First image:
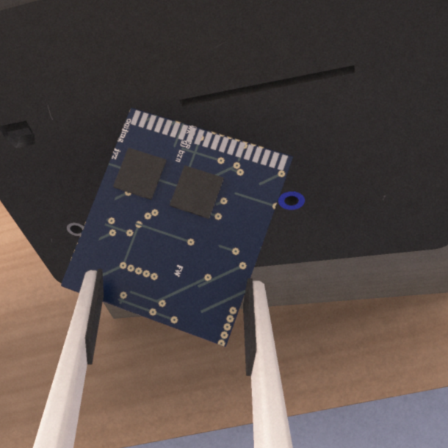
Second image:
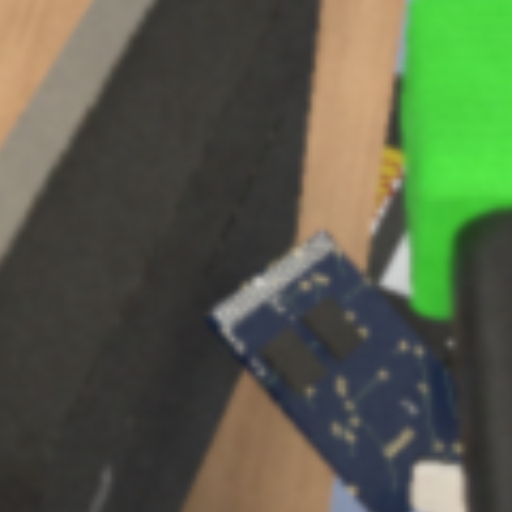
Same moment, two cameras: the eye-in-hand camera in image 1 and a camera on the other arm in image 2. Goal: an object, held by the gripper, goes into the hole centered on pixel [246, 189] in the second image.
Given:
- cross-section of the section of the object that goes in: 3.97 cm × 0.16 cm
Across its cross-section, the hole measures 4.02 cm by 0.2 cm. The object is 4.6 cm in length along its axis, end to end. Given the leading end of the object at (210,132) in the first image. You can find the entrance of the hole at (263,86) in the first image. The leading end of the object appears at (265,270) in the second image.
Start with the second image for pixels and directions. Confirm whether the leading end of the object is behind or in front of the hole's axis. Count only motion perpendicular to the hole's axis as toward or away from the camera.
In front
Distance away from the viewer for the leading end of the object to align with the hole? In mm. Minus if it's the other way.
+5
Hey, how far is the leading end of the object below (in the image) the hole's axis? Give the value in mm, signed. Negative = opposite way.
+12
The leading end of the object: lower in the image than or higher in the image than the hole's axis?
Lower
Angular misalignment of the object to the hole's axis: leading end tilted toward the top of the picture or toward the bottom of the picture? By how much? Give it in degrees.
32° up
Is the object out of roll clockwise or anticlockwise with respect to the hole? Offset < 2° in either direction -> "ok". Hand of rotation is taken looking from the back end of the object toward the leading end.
Clockwise
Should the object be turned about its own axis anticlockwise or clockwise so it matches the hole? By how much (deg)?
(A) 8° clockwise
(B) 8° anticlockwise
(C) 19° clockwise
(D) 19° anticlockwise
D
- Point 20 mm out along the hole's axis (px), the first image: (261,144)
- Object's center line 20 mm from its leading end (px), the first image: (180,210)
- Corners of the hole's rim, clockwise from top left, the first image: (179,99), (354,65), (355,72), (181,106)
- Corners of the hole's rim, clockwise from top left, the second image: (284,108), (283,115), (205,277), (206,270)
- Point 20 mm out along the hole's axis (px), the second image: (354,222)
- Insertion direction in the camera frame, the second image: [-0.94, -0.28, 0.18]
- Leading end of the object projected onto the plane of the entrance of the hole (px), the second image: (220,256)
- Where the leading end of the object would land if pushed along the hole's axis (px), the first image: (212,109)
